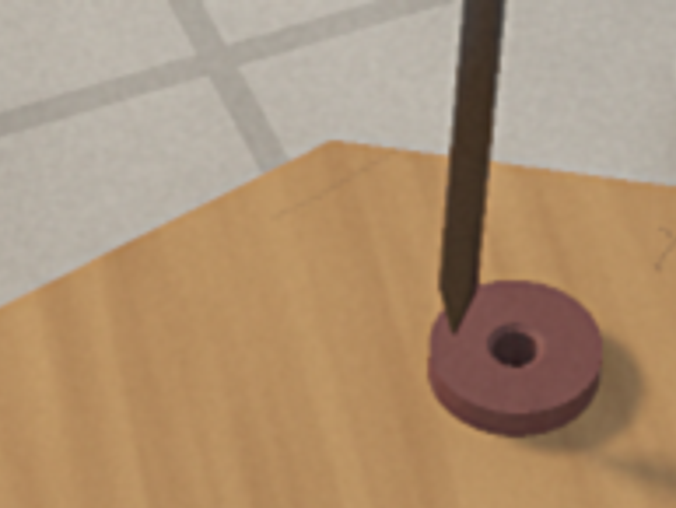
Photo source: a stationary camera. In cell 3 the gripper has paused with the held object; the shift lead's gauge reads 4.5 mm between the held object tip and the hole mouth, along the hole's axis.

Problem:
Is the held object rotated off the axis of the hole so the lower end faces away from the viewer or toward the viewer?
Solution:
toward
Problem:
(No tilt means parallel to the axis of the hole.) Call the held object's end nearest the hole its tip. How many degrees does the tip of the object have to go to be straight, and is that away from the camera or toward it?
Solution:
8°, away from the camera
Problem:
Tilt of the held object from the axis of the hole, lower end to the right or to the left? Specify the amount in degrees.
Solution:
left, 1°
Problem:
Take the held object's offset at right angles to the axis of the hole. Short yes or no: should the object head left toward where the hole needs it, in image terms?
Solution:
No
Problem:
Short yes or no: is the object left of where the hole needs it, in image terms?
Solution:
Yes
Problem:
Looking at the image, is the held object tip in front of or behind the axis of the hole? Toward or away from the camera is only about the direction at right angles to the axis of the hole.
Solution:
in front
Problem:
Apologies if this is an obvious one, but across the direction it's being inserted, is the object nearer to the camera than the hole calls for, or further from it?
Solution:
nearer
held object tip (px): (453, 332)
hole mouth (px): (515, 345)
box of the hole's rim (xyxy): [492, 327, 539, 363]
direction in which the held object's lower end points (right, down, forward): [-0.02, 0.64, 0.77]
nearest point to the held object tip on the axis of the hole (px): (520, 298)
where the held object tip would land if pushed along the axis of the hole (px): (450, 379)
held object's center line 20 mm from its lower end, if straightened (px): (467, 103)
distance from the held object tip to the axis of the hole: 5 mm
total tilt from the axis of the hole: 8°
